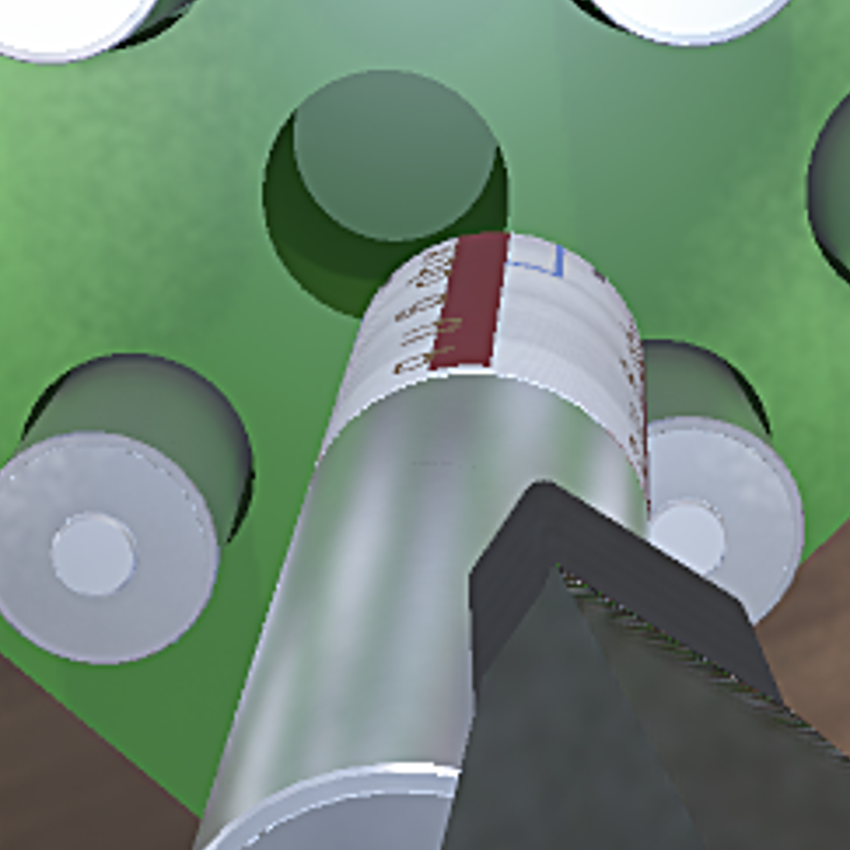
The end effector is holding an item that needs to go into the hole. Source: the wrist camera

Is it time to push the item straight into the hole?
No. Tilt the item's rear end 4° right and 7° up in the image, pivoting on its tip. Shift the item 7.9 mm left and 4.4 mm up in the image. Then guide it straight in.
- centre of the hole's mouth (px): (386, 198)
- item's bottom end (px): (498, 375)
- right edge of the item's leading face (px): (644, 378)
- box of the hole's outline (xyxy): [262, 70, 508, 321]
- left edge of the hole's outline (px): (262, 198)
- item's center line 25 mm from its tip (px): (475, 537)
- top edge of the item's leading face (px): (499, 230)
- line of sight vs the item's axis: 20°
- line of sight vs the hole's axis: 8°
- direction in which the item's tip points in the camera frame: [0.07, -0.49, 0.87]
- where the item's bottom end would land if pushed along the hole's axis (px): (483, 253)
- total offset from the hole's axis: 9.1 mm
